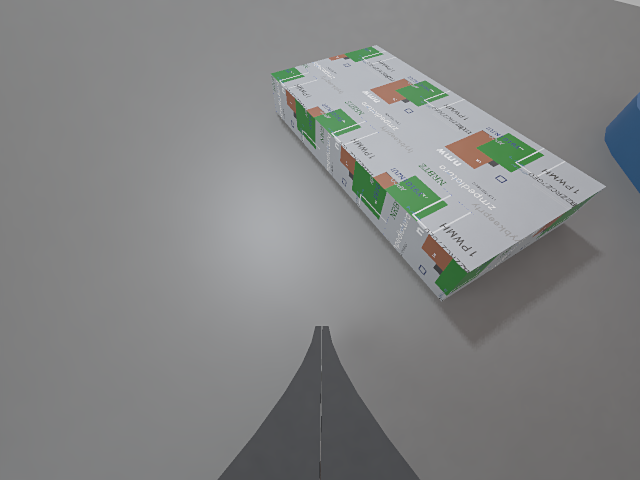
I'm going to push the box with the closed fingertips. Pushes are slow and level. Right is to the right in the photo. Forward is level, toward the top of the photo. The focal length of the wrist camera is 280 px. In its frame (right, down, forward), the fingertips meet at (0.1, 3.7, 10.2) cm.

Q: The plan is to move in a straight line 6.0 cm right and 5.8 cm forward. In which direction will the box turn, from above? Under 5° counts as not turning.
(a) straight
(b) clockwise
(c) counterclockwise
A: c

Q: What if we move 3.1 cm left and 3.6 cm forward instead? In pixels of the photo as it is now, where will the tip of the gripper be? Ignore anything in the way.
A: (251, 255)

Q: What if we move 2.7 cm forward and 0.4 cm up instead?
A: (321, 270)

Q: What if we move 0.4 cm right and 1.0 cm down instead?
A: (333, 347)

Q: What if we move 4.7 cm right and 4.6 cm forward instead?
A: (423, 236)

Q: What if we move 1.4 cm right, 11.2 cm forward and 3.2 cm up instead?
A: (349, 91)
